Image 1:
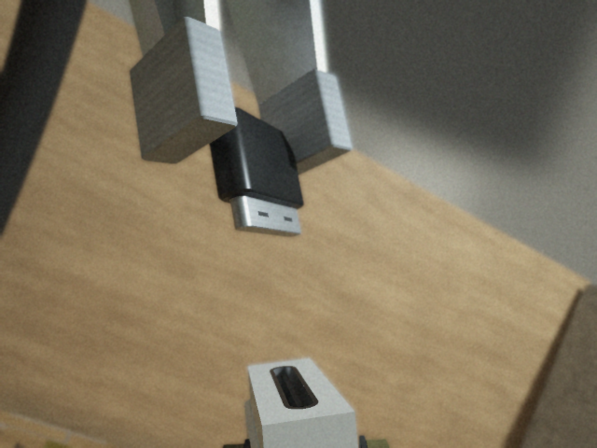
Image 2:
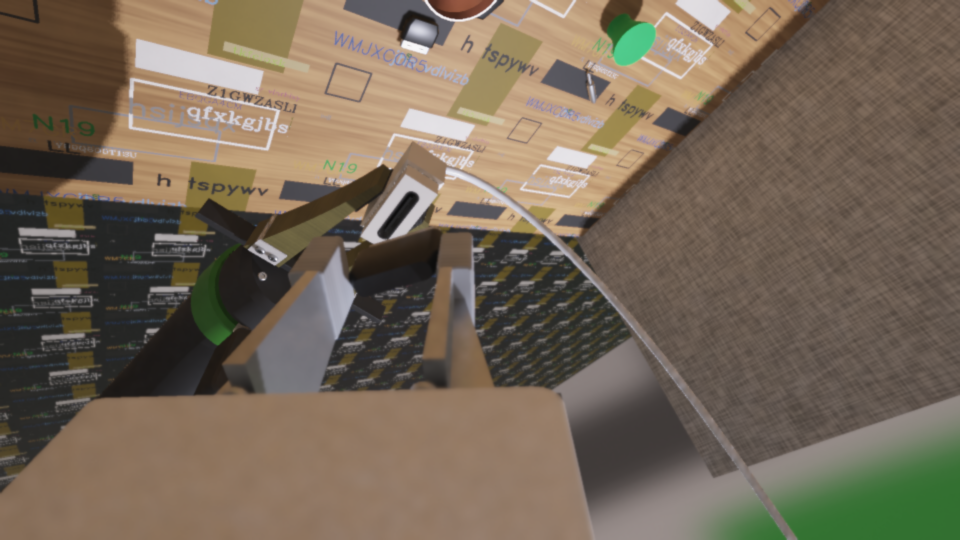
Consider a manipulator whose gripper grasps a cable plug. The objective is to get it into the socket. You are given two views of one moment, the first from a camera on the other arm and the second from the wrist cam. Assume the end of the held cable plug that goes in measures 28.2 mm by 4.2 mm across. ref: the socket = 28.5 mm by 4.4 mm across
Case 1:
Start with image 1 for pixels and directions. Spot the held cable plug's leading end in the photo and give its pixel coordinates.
x=271, y=232
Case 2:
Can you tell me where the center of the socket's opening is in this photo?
x=291, y=384
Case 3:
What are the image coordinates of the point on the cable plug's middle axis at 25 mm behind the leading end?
x=253, y=136
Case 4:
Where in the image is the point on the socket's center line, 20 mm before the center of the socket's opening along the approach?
x=283, y=287
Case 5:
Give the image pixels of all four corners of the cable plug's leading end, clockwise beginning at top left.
x=232, y=230, x=248, y=225, x=303, y=234, x=290, y=238
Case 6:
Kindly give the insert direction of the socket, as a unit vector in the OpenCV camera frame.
[0.08, 1.00, -0.04]
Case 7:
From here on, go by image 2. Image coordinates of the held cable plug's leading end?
x=404, y=239
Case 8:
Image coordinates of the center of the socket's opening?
x=397, y=216
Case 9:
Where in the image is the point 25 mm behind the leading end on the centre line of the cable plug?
x=394, y=274
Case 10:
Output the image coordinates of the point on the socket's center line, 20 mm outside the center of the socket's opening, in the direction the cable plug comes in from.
x=389, y=244
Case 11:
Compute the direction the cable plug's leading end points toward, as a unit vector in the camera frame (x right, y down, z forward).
[-0.01, -0.50, 0.86]
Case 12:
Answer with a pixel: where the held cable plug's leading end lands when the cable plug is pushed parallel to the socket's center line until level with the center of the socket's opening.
x=415, y=193
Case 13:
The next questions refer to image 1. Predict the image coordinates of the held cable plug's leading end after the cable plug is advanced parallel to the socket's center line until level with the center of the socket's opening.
x=282, y=367
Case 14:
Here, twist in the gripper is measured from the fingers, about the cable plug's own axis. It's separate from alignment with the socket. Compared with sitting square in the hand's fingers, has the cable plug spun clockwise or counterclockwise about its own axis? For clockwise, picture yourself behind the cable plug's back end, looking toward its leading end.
Counterclockwise
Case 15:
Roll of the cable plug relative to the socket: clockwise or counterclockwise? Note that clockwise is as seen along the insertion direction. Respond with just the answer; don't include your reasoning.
Clockwise
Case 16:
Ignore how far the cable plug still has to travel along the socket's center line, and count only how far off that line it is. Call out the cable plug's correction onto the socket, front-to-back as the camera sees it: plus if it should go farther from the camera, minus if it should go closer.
-14 mm
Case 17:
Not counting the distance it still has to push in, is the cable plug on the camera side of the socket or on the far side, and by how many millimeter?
On the far side, 14 mm.
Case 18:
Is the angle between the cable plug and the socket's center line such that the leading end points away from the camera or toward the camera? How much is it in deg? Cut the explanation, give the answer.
Toward, 9°
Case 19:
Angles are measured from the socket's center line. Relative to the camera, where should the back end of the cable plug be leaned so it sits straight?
Toward the camera
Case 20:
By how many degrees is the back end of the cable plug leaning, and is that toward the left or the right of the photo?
6°, toward the left.
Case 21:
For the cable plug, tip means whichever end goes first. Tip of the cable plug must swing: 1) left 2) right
1
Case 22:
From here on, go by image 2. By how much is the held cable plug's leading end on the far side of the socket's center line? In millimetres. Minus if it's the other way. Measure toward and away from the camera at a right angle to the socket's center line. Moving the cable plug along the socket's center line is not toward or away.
-14
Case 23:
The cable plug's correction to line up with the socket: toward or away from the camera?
Away
